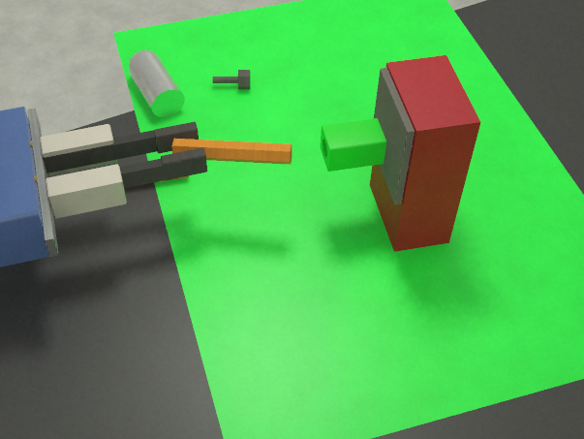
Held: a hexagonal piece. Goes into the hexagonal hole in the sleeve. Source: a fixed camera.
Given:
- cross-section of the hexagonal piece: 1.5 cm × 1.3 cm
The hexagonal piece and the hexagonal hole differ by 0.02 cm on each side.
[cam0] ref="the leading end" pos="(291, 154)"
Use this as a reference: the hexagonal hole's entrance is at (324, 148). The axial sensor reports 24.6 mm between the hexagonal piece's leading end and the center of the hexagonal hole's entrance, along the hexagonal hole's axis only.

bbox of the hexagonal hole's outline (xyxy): [322, 138, 327, 158]
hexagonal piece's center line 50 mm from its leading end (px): (221, 150)
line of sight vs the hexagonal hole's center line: 78°
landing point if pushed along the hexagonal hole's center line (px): (324, 149)
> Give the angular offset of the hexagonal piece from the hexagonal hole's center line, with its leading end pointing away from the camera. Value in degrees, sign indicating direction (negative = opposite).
-15
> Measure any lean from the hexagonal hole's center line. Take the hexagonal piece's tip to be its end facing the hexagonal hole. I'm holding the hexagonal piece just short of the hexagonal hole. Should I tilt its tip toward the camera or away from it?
Away from the camera.
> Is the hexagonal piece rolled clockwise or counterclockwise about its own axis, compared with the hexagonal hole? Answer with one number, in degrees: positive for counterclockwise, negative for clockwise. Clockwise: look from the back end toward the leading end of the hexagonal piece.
1
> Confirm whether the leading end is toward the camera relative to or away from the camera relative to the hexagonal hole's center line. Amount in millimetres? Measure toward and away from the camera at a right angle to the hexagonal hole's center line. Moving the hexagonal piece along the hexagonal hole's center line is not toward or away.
Can't tell exactly from this view: somewhere between 6.0 mm toward and 9.0 mm away. A closer look or another angle would help.
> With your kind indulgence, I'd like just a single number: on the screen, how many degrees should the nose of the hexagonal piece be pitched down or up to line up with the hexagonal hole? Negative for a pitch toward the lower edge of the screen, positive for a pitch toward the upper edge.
+11°
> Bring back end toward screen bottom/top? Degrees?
Toward screen bottom, 11°
